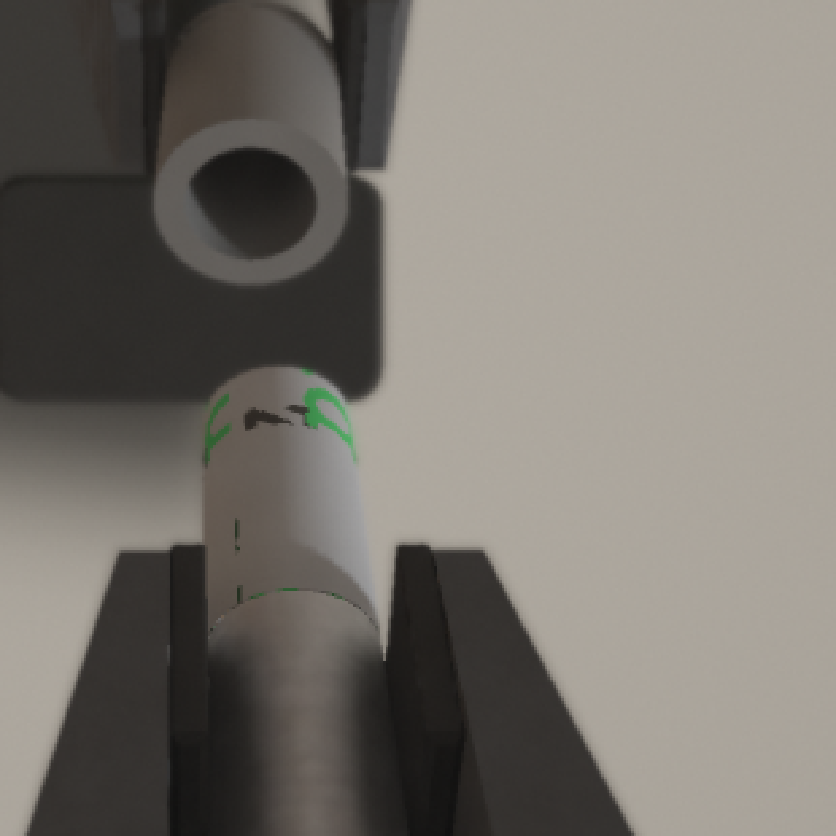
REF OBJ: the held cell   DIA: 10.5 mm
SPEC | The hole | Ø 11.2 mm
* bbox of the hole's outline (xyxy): [185, 147, 316, 259]
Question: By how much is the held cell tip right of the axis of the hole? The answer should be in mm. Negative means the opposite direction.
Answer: 1.9
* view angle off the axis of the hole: 32°
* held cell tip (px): (276, 423)
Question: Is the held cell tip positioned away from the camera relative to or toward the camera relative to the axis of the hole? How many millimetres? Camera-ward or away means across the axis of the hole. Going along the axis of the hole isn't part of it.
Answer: 0.1 mm away
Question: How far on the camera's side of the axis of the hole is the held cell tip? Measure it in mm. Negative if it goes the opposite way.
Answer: -0.1
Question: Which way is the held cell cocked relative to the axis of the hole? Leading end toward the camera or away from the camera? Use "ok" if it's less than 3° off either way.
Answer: ok
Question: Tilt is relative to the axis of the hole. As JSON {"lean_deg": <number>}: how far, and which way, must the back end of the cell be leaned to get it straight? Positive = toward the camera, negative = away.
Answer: {"lean_deg": -2}
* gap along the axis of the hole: 28.8 mm
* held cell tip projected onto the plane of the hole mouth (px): (273, 206)
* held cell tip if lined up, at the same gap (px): (248, 421)
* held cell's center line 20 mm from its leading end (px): (291, 627)
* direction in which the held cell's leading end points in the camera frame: [0.00, -0.55, 0.84]
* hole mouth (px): (250, 204)
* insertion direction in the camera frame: [0.04, -0.57, 0.82]
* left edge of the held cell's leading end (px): (204, 425)
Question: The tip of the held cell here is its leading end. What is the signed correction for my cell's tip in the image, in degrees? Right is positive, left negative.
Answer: 2°
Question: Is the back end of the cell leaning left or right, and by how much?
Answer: Right, 2°
